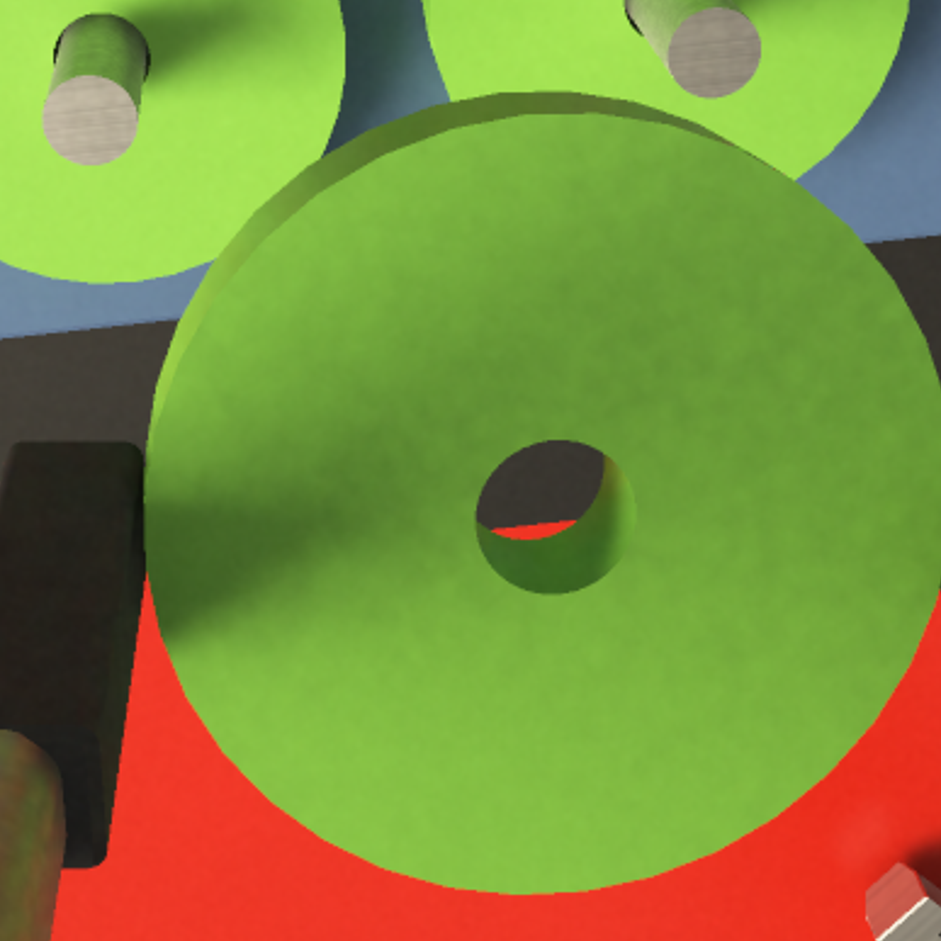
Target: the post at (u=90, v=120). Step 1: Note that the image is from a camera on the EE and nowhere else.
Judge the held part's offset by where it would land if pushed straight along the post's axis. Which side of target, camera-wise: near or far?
Far.

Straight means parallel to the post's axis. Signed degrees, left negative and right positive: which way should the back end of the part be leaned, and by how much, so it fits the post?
-2°

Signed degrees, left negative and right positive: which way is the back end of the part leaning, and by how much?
+2°

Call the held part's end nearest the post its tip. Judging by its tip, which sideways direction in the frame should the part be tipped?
Right

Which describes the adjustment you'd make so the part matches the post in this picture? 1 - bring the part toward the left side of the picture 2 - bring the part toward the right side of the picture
1

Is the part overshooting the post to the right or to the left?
right

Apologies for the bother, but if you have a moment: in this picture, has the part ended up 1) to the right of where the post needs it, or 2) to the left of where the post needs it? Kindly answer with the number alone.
1

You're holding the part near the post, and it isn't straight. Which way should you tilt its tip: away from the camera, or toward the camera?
toward

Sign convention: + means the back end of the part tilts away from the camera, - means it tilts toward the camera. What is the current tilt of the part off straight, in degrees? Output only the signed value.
-10
